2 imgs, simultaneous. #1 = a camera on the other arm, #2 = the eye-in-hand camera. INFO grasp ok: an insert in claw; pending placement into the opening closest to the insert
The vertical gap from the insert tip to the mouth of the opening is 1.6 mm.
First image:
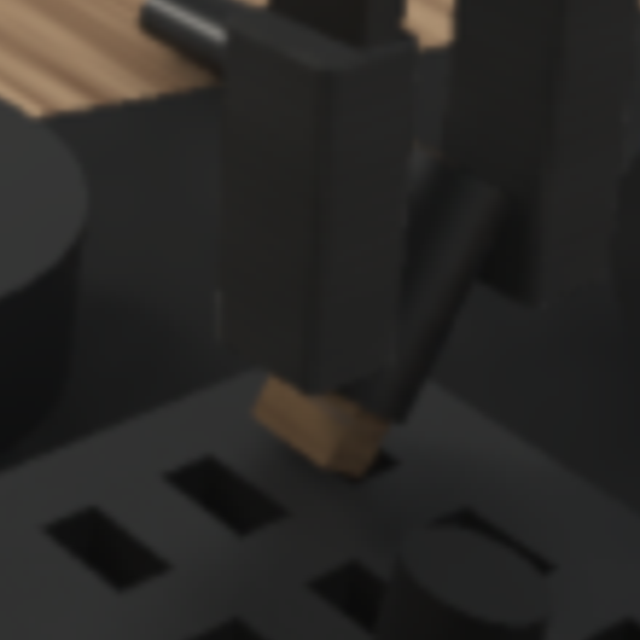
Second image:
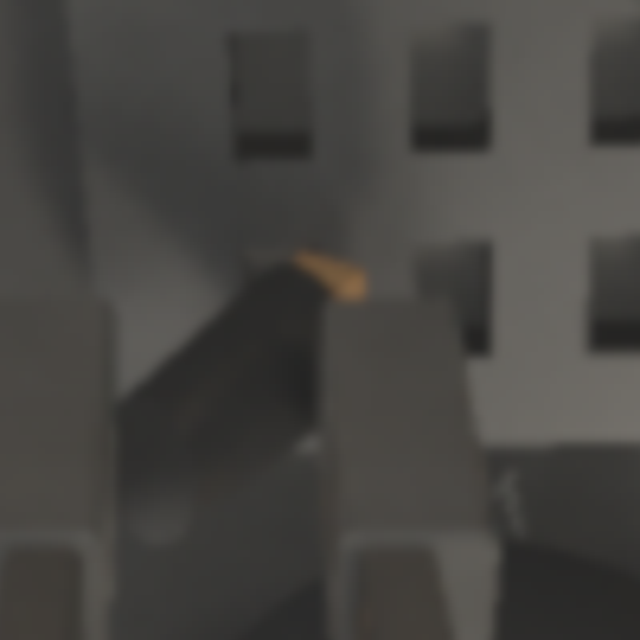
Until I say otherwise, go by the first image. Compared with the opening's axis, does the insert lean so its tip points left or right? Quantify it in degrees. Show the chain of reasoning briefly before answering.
Tip at (305, 445)
20 mm back along its center line: (417, 242)
If it were straight, that would be at (341, 248)
The difference has a component of 74.0 px right
At about 12.14 px/mm, that's 74.0 / 12.14 = 6.1 mm
Its rear end leans asin(6.1 / 20) = 18° that way, so its tip points left
So: left, 18 deg
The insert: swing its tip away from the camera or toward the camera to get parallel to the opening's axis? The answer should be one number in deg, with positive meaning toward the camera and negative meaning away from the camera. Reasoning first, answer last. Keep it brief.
If it were straight, the insert would be seen about 56° from end-on
It's seen about 79° from end-on
Its rear end leans 79 - 56 = 23° away from the camera, so its tip points toward the camera
So: -23
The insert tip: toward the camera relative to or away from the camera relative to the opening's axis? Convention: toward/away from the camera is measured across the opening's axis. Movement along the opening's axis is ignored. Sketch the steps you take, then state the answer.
The first image: tip at (305, 445), opening at (336, 445)
The second image: tip at (335, 314), opening at (282, 307)
Let g be the gap along the axis, d the offset away from the first image's camera, and s the offset to the right in the first image
s ≈ -2.6 mm
In the first image it looks -0.5 mm out along the axis: 0.83 g + 0.56 d = -0.5
In the second image it looks 4.2 mm across the axis (right is positive): -0.72 d - 0.7 s = 4.2
Solving: g = 1.6 mm, d = -3.3 mm
So: toward
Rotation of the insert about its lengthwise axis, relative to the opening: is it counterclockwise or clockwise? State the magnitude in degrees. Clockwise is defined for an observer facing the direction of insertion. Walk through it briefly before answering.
Across its tip, its midline runs from (270, 420) to (341, 471)
Matched to the opening, that would run from (268, 420) to (343, 472)
So it's rolled about 4° clockwise
So: clockwise, 4 deg
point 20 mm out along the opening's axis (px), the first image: (374, 250)
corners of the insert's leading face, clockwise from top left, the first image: (252, 416), (288, 425), (359, 475), (323, 467)
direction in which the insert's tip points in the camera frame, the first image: [-0.43, 0.86, 0.27]
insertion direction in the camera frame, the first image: [-0.05, 0.80, 0.60]
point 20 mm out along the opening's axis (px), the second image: (277, 429)
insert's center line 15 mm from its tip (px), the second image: (236, 396)
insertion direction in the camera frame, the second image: [0.05, -0.45, 0.89]
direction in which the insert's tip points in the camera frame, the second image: [0.53, -0.41, 0.74]
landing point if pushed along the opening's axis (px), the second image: (335, 306)
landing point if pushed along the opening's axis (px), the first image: (302, 460)
